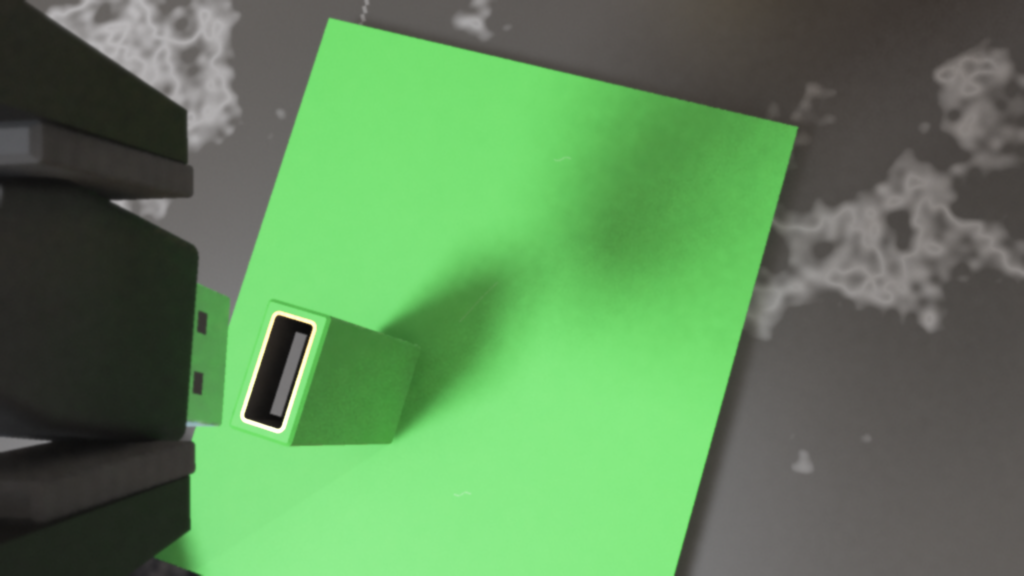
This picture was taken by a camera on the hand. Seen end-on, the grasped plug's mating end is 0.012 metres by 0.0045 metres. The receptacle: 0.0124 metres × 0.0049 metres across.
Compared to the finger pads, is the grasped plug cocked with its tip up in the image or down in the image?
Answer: Down
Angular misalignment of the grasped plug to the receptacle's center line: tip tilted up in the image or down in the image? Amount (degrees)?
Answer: 3° down
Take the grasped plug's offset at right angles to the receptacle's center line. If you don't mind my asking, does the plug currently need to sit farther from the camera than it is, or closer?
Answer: farther
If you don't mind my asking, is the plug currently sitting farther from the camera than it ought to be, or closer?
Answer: closer
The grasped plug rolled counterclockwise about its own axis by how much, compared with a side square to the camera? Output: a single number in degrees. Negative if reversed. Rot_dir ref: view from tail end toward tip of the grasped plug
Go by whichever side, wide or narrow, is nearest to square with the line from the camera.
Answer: 15
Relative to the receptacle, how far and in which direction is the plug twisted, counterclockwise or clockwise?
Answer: It's twisted 17° counterclockwise.
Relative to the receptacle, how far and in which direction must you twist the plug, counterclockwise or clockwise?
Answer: Twist it 17° clockwise.
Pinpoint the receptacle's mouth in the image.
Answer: [278, 371]
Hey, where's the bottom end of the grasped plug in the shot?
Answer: [204, 361]
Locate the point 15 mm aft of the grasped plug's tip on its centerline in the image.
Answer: [120, 337]
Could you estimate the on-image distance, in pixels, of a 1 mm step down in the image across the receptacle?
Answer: 8.9
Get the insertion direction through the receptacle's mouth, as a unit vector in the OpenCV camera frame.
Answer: [0.17, 0.14, 0.97]
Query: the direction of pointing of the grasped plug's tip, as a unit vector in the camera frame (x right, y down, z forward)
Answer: [0.15, 0.20, 0.97]
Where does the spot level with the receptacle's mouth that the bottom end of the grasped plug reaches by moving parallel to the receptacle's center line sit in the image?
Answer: [291, 374]
